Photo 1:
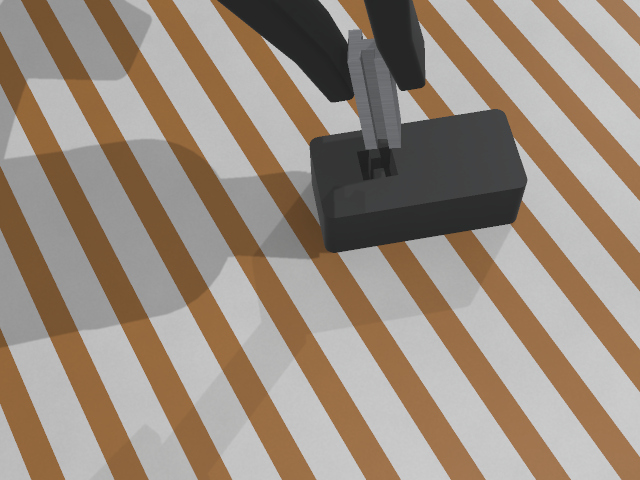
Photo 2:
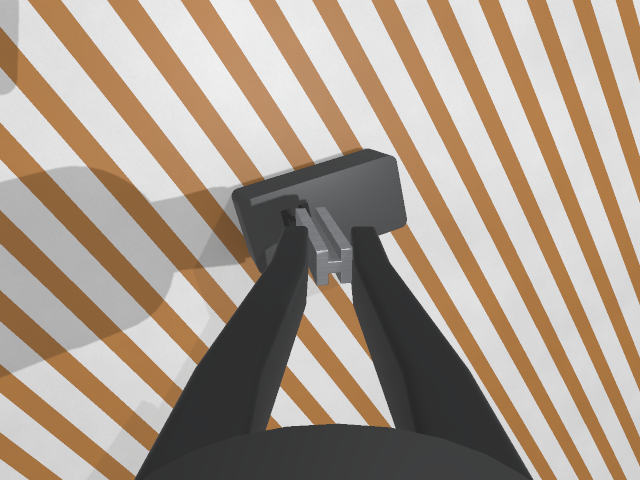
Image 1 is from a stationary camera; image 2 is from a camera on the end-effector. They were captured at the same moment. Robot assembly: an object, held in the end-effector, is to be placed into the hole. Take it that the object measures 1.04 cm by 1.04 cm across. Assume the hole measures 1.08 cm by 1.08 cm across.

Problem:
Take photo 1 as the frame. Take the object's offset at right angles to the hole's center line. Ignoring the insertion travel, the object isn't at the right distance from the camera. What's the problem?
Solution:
It's too far from the camera.
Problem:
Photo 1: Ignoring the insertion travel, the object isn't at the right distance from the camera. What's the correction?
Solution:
Bring it closer to the camera.
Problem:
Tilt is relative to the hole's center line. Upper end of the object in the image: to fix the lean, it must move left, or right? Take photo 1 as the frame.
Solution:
right
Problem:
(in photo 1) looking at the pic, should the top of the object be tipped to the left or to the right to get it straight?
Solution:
right
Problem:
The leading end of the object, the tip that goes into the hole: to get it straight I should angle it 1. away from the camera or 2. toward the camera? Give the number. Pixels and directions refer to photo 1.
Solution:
2
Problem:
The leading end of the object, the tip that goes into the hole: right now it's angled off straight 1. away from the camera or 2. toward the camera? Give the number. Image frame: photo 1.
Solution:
1
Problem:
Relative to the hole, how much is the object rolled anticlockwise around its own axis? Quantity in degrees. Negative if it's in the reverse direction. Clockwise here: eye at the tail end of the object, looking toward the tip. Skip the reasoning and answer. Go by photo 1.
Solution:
-13
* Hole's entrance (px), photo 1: (377, 163)
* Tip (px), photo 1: (383, 134)
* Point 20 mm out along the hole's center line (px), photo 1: (379, 124)
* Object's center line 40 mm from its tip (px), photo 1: (368, 48)
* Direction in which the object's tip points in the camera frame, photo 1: [0.16, 0.47, 0.87]
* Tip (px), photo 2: (310, 221)
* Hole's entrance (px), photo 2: (297, 220)
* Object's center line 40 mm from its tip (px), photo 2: (333, 264)
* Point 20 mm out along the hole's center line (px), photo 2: (313, 235)
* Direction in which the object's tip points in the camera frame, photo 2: [-0.18, -0.33, 0.93]
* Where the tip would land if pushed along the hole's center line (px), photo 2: (301, 213)
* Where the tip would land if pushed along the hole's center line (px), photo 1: (382, 157)
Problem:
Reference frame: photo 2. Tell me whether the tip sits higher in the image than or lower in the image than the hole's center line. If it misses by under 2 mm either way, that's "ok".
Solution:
Higher
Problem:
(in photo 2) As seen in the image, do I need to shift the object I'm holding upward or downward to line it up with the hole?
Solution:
downward
